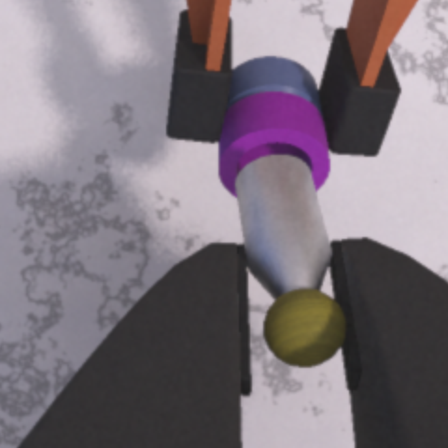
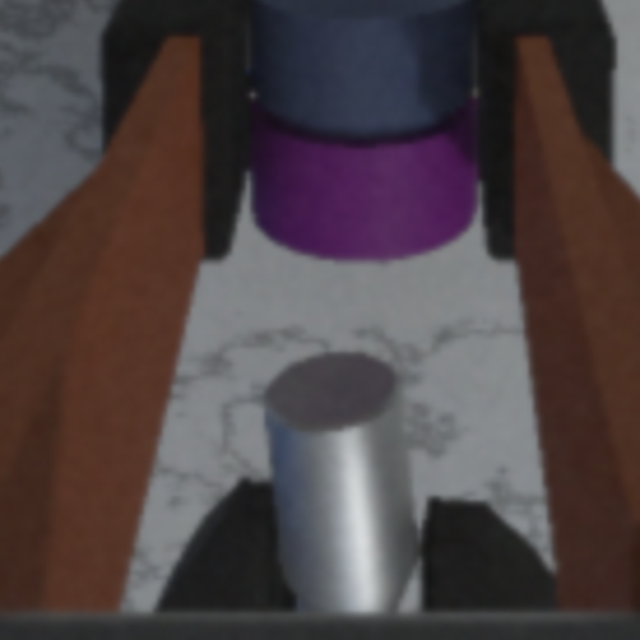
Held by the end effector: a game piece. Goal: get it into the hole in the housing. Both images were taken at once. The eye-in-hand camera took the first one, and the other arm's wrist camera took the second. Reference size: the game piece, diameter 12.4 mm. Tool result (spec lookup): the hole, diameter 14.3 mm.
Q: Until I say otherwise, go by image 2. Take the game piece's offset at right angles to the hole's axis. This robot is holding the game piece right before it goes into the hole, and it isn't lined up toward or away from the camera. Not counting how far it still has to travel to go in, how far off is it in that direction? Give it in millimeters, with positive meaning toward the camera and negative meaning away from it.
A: +9.6 mm
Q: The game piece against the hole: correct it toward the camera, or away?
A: away
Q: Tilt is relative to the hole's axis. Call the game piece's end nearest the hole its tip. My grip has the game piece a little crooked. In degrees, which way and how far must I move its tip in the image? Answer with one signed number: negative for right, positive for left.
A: -6°
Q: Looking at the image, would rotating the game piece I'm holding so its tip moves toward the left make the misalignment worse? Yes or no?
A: Yes
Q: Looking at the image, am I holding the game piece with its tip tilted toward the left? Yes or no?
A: Yes
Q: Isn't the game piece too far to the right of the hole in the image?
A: No
